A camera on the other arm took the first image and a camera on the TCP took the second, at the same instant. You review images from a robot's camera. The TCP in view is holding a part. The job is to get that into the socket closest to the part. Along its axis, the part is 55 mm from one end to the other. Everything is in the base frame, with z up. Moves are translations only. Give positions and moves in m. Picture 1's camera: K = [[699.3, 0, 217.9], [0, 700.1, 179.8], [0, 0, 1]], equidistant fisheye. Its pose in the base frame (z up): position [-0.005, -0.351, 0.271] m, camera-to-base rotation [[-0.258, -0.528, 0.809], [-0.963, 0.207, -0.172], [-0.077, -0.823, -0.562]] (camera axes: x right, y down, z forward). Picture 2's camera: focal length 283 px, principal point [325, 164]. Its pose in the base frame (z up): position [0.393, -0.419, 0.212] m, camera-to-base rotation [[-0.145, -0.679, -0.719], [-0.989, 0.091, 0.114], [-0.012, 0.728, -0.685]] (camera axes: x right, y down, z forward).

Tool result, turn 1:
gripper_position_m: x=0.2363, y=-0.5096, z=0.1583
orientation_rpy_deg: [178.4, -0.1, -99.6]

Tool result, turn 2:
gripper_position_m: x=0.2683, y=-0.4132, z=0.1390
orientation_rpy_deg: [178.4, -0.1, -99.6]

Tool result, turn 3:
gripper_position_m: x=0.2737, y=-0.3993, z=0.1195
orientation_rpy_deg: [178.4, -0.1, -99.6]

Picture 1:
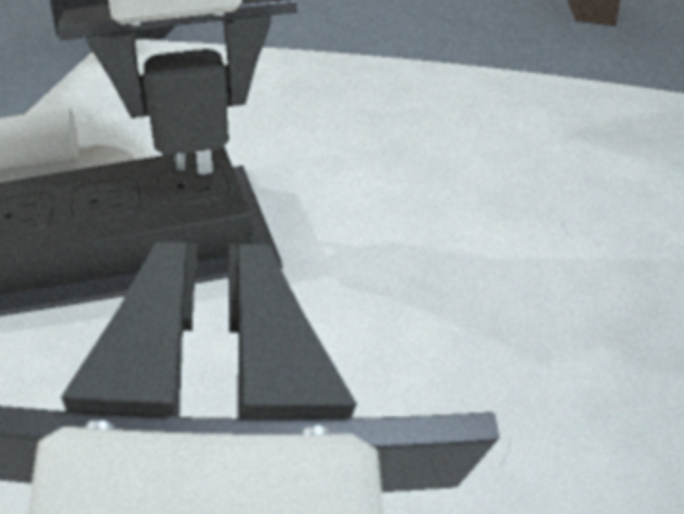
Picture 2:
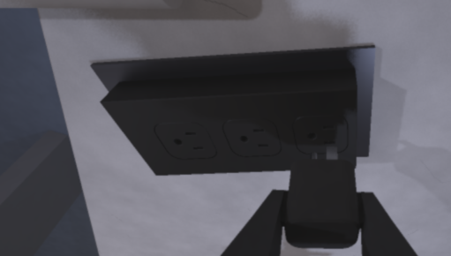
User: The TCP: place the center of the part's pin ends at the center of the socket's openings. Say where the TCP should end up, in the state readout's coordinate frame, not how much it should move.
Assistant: x=0.2781, y=-0.3986, z=0.1070
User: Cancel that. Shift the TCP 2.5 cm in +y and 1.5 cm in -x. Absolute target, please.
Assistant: x=0.2587, y=-0.3743, z=0.1195
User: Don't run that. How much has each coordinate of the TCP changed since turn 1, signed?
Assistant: x=0.0374, y=0.1103, z=-0.0388
